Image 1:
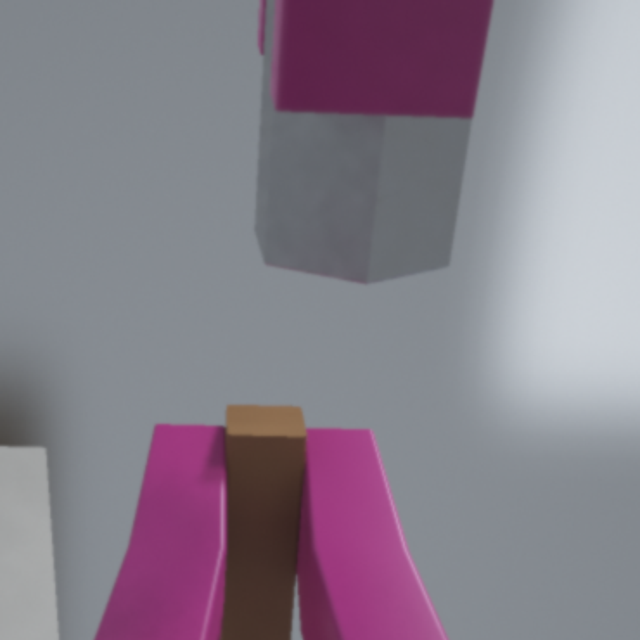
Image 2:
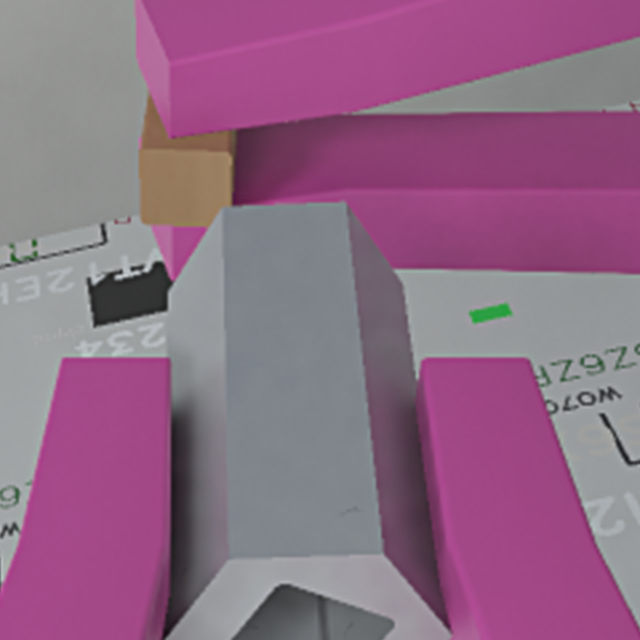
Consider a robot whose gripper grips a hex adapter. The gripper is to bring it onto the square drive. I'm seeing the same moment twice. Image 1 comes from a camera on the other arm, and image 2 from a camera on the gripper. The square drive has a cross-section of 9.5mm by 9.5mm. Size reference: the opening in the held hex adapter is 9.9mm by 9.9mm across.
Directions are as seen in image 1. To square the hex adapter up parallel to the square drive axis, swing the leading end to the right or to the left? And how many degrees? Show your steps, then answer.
Leading end at (348, 250)
10 mm back along its center line: (358, 149)
If it were straight, that would be at (357, 148)
The difference has a component of 0.9 px to the right
At about 10.27 px/mm, that's 0.9 / 10.27 = 0.1 mm
Its back end leans asin(0.1 / 10) = 1° that way, so its leading end points to the left
Answer: 1° right
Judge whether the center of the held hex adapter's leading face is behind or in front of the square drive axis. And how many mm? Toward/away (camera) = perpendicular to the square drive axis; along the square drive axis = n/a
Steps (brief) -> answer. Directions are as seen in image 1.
Image 1: leading end at (348, 250), square drive at (265, 420)
Image 2: leading end at (285, 286), square drive at (185, 189)
Let g be the gap along the axis, d the offset away from image 1's camera, and s the offset to the right in image 1
s ≈ 7.8 mm
In image 1 it looks 17.8 mm out along the axis: 0.92 g + 0.39 d - 0.01 s = 17.8
In image 2 it looks 10.0 mm across the axis (right is positive): -1.0 d = 10.0
Solving: g = 23.7 mm, d = -10.0 mm
Answer: 10.0 mm in front
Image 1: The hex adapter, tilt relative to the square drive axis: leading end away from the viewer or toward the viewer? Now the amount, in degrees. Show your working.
If it were straight, the hex adapter would be seen about 76° from end-on
It's seen about 73° from end-on
Its back end leans 76 - 73 = 3° toward the viewer, so its leading end points away from the viewer
Answer: 3° away
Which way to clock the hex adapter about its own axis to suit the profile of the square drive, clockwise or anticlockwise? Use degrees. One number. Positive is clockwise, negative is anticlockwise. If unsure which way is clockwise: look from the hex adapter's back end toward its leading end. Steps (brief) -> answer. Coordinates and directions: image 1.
Across its leading end, its midline runs from (259, 234) to (442, 267)
Matched to the square drive, that would run from (251, 247) to (444, 253)
So it's rolled about 27° clockwise
Answer: -27
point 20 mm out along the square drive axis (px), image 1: (274, 257)
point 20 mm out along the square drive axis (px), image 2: (170, 313)
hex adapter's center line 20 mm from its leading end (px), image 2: (294, 440)
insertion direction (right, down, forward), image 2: [0.06, -0.73, 0.68]
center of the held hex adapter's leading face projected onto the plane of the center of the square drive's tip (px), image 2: (291, 137)
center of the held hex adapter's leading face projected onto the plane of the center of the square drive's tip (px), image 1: (329, 458)
